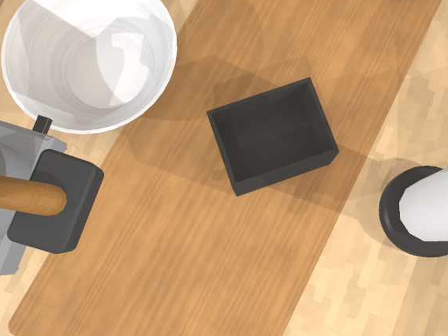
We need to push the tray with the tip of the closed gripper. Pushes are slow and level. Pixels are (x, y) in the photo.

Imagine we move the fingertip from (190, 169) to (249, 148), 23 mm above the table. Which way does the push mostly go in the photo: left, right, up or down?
right

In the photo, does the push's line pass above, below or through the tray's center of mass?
Through it

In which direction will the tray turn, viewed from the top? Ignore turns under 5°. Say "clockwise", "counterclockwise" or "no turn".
no turn
